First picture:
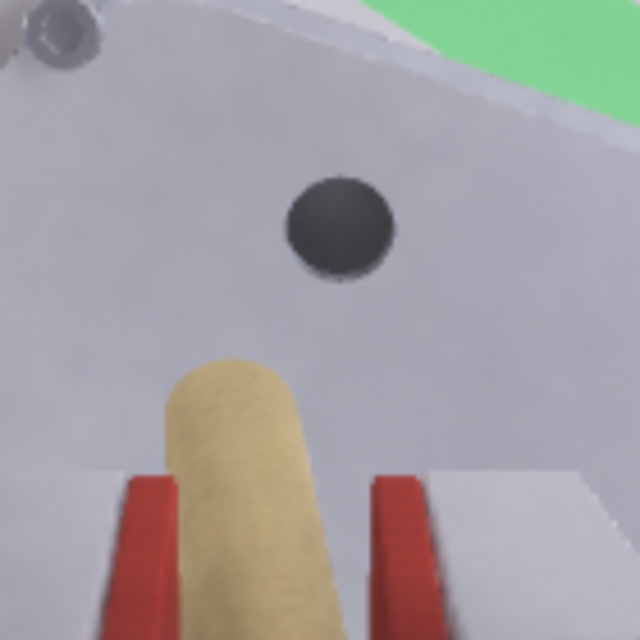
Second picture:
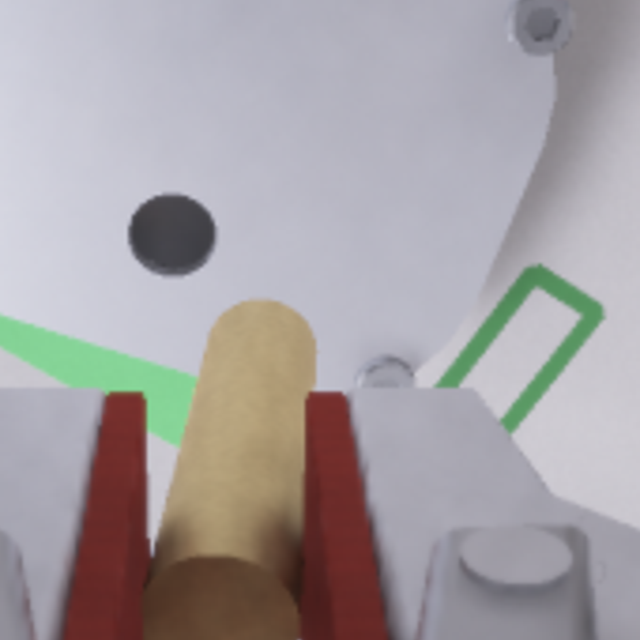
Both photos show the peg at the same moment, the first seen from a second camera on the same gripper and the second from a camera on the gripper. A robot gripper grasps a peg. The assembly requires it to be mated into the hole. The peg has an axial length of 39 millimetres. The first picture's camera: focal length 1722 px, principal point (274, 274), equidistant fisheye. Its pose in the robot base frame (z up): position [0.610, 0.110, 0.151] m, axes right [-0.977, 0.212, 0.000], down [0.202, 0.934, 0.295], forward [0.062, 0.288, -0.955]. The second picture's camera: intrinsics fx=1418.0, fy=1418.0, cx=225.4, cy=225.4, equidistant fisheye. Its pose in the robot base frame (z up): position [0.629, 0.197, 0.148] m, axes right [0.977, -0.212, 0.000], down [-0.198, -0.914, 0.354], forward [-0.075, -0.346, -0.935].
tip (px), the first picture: (230, 420)
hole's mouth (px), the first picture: (340, 230)
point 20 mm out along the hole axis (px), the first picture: (350, 307)
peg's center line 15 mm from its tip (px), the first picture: (246, 537)
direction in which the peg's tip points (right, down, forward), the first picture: [-0.08, -0.36, 0.93]
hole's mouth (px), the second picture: (172, 235)
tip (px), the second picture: (261, 351)
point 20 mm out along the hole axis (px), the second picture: (164, 319)
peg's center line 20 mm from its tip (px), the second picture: (243, 466)
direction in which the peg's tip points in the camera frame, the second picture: [0.08, -0.29, 0.95]
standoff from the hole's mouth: 33 mm
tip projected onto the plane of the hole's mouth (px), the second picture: (253, 205)
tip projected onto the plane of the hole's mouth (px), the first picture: (240, 268)
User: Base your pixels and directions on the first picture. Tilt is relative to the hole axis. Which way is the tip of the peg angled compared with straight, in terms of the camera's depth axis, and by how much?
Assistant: Toward the camera, 4°
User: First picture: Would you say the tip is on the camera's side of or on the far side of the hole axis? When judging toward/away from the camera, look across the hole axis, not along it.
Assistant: far side
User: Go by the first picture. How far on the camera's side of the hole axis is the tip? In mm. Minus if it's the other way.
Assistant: -3
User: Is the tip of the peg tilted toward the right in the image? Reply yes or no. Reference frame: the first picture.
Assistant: no
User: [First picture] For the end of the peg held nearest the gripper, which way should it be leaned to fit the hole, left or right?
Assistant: left
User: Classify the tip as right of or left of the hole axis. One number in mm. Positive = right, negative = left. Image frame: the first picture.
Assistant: -8
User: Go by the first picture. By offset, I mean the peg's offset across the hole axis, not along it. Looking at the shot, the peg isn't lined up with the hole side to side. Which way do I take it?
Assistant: Right
